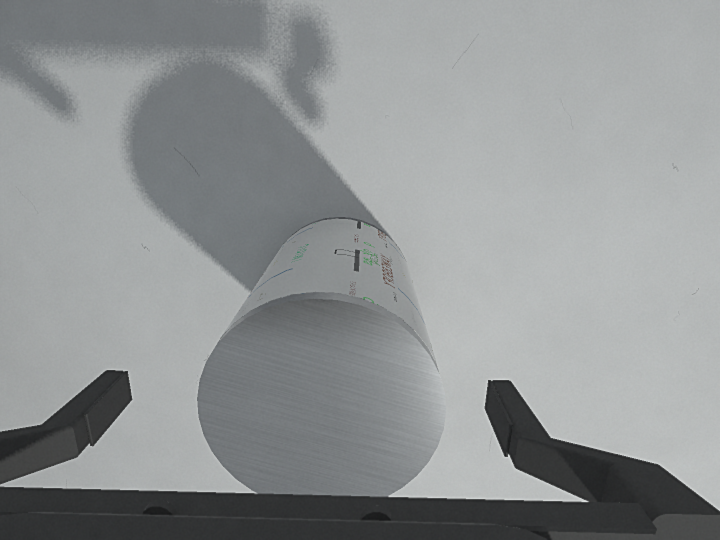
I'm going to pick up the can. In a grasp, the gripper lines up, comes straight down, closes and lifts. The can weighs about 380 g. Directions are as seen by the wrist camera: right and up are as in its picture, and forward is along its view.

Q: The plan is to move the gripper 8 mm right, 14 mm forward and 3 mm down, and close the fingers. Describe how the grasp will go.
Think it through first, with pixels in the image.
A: Open fingertips: (179, 384) and (499, 393)
Their height above the table: 106 mm
Way in: clear.
The fingers overlap it by 4 mm from their tips.
Width at the pads: 73 mm
Once gripped, the pads press on it head-on.
Weight: about 380 g
Center of mass: (333, 331), 6 mm horizontally from the middle of where it's gripped
The pads can hold that.
Answer: It's held firmly, and lifts cleanly.

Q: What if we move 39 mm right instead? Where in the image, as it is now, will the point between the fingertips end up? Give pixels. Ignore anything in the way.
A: (452, 389)

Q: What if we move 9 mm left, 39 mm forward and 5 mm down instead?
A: (294, 373)
